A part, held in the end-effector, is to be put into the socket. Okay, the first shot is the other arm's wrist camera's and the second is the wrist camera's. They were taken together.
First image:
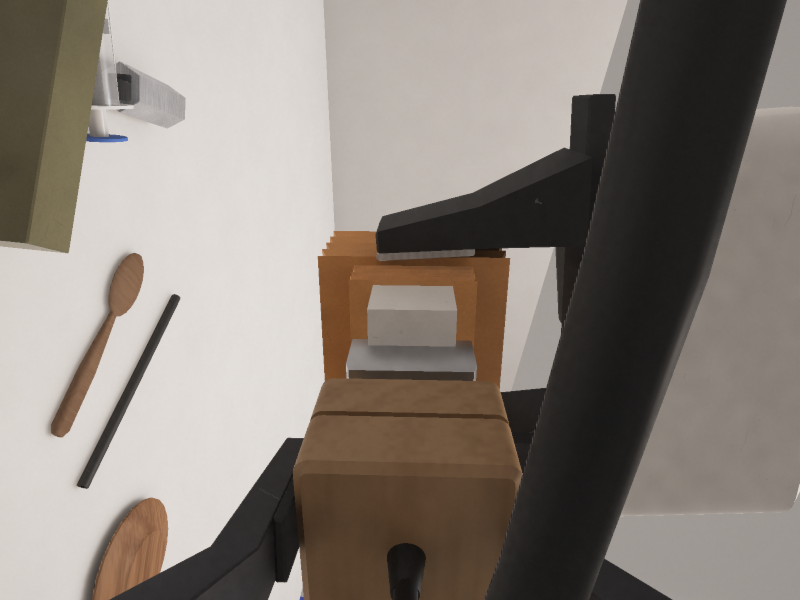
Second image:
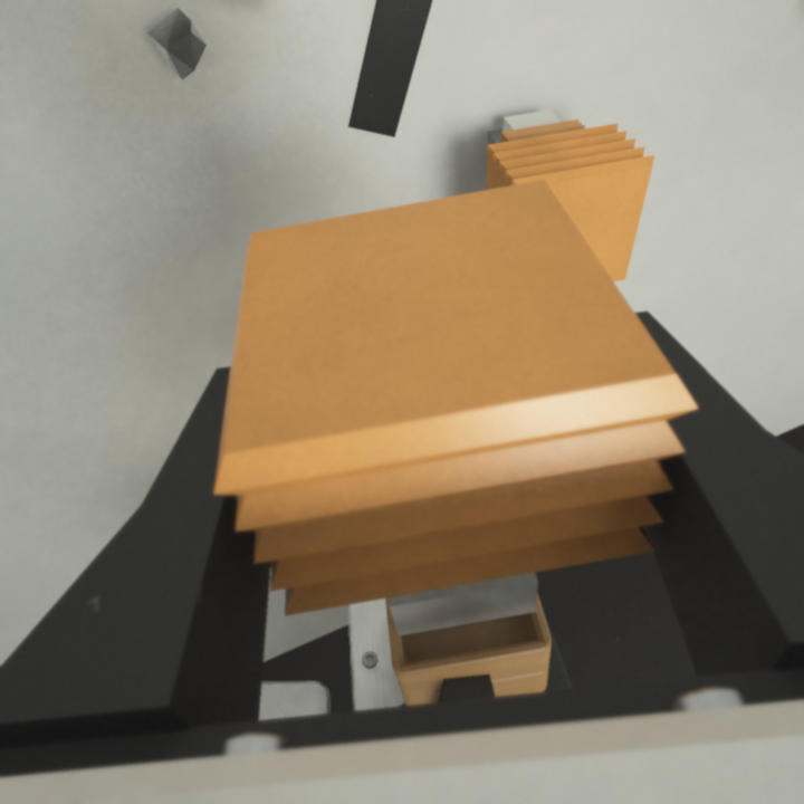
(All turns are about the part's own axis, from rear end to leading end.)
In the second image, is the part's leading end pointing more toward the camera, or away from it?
away

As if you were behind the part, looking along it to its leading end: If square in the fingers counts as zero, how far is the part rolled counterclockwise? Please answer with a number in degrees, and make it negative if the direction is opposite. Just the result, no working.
4.0
